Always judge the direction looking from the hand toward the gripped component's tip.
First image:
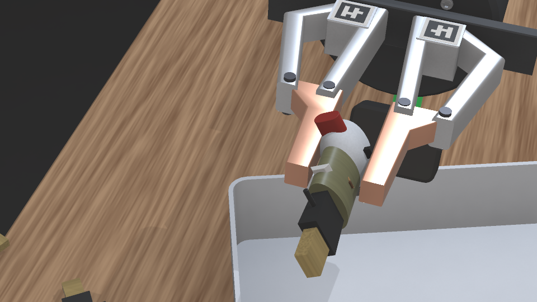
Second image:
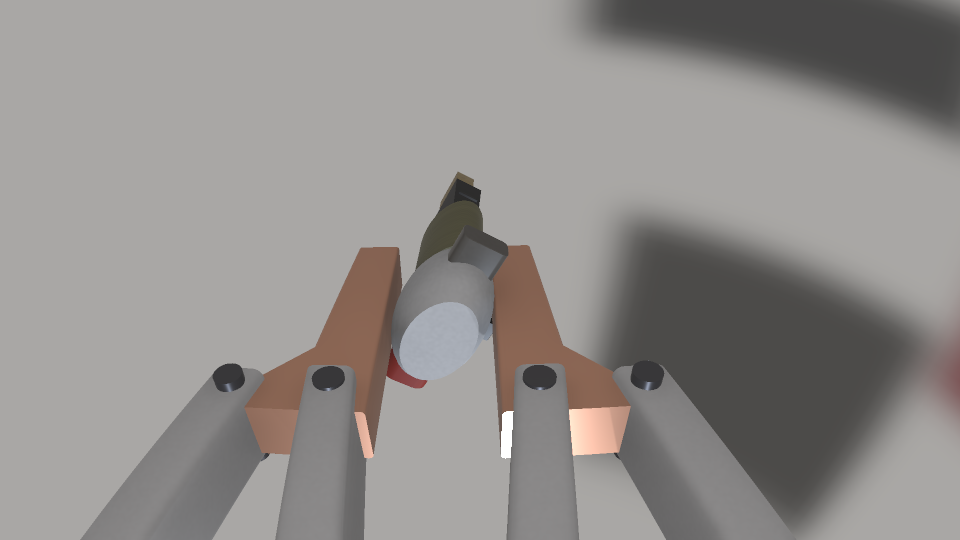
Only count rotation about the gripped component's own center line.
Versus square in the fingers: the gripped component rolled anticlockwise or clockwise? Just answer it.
clockwise
